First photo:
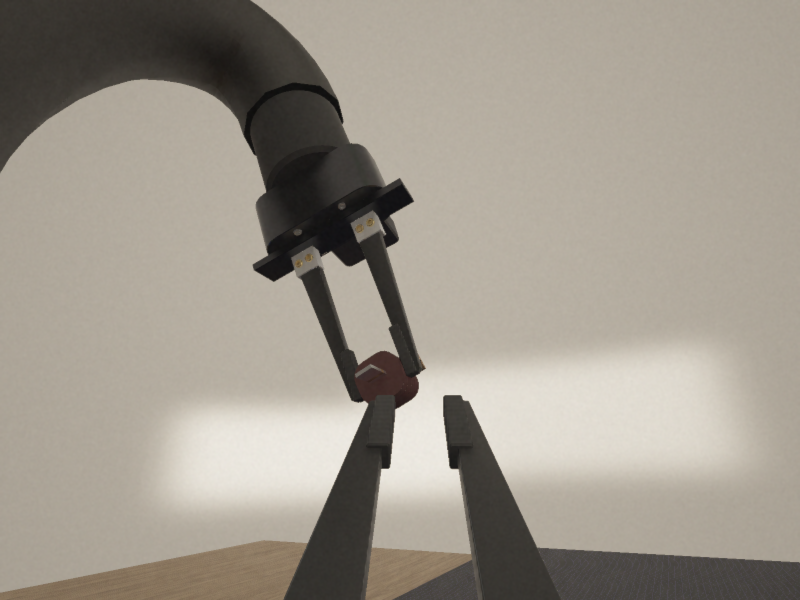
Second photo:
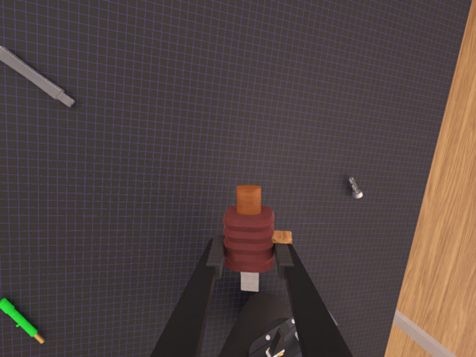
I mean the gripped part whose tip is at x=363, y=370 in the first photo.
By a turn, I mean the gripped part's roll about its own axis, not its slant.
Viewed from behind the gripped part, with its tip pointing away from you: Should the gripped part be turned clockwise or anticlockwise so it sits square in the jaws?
anticlockwise

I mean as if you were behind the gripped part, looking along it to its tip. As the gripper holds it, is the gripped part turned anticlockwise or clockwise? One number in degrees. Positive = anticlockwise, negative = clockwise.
-6
